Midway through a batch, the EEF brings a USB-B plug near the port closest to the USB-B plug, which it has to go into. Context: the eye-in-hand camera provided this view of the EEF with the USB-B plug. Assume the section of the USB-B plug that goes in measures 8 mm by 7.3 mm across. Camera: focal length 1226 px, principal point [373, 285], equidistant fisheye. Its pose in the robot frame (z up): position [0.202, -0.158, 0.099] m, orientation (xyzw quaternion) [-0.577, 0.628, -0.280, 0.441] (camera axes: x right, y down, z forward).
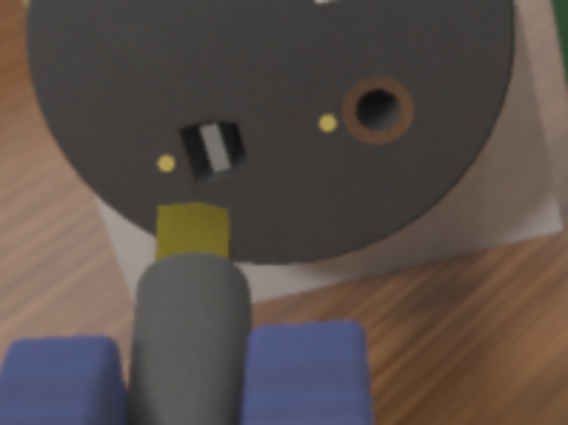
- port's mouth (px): [215, 150]
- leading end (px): [196, 232]
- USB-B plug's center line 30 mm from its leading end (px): [191, 418]
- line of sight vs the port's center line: 21.3 deg
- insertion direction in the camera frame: [-0.05, -0.46, 0.89]
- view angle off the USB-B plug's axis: 33.5 deg
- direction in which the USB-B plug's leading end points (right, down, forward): [-0.10, -0.59, 0.80]
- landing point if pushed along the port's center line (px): [214, 143]
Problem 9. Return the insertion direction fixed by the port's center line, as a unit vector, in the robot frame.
[0.99, 0.11, 0.00]
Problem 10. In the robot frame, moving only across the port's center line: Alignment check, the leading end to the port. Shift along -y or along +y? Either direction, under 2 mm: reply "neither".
neither
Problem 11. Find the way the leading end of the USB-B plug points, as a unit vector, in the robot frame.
[0.98, 0.12, 0.16]
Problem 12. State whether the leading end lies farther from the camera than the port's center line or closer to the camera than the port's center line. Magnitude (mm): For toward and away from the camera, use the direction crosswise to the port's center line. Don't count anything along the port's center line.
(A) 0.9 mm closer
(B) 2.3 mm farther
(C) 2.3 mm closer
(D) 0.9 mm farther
A
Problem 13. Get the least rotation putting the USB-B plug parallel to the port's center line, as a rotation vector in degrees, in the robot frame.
[-1, 9, -1]
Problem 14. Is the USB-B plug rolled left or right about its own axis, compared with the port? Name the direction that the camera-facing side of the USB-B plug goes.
right
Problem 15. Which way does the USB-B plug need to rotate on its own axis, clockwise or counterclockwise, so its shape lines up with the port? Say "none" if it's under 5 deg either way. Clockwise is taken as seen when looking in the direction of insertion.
counterclockwise
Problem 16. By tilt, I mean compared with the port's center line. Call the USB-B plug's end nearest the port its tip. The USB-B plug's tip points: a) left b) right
a
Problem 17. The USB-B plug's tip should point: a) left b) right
b
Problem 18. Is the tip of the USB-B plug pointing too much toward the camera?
Yes
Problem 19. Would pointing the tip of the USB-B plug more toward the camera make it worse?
Yes
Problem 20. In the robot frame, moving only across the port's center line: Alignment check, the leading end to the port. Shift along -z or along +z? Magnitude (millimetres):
-z, 0.9 mm
